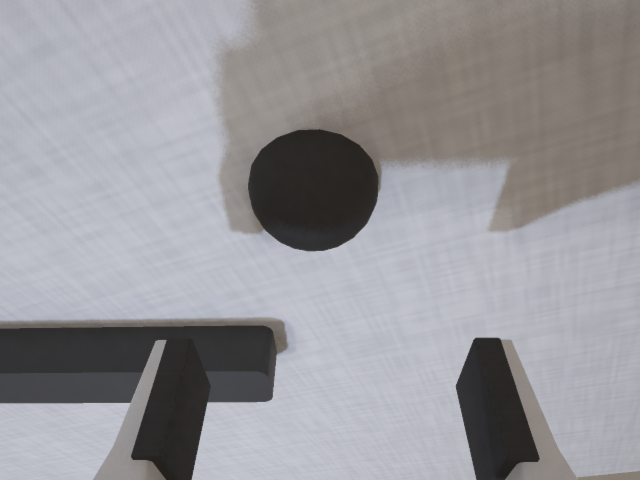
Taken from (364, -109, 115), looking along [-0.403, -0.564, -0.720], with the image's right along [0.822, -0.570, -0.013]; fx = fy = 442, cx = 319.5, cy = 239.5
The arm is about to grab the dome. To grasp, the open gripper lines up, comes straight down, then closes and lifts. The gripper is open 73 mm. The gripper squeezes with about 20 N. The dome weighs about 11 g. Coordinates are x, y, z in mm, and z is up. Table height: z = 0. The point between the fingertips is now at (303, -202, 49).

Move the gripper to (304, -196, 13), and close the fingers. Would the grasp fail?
Yes

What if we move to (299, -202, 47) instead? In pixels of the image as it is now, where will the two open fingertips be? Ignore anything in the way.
(193, 361) and (447, 361)

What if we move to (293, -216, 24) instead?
(224, 325) and (433, 325)

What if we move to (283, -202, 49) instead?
(154, 383) and (397, 383)

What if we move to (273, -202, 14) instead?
(163, 301) and (363, 301)

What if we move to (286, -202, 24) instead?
(180, 312) and (396, 311)

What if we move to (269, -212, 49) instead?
(149, 406) and (374, 407)
